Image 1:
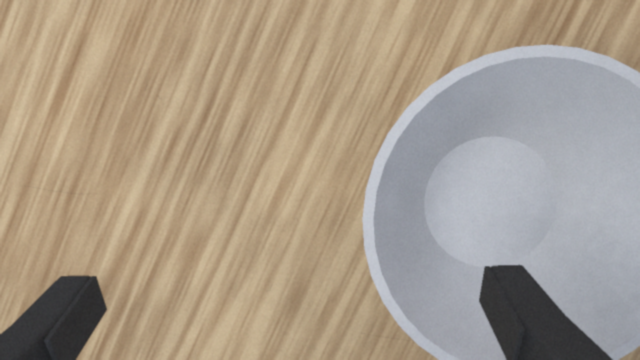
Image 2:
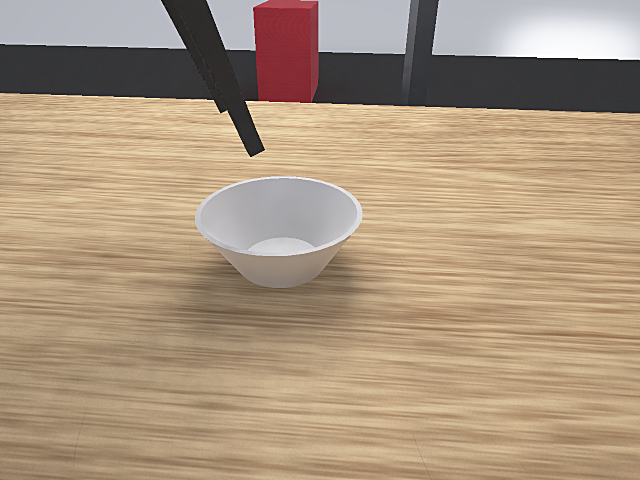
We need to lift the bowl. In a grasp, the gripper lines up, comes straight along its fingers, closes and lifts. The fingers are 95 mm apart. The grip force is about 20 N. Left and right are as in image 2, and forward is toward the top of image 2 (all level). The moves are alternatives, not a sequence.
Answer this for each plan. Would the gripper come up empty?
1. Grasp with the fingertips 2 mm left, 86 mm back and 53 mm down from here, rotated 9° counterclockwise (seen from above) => Yes.
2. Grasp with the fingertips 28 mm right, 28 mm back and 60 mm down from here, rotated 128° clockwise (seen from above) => Yes.
